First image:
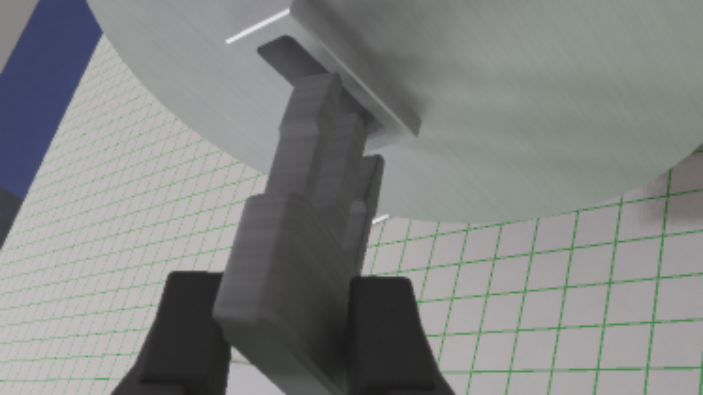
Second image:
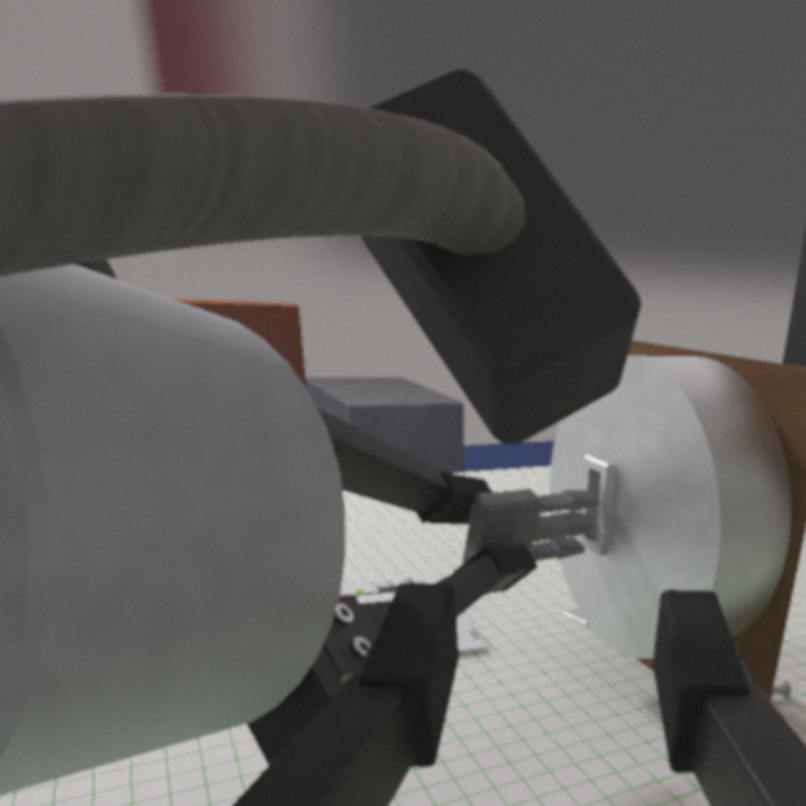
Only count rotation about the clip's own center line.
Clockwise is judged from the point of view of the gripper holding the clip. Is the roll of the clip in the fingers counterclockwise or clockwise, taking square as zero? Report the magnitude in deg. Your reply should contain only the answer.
counterclockwise, 26°
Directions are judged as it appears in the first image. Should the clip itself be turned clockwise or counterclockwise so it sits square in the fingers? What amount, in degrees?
clockwise, 26°
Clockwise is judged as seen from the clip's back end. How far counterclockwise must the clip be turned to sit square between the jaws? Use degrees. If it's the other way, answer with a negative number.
-26
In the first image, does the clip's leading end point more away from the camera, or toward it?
away
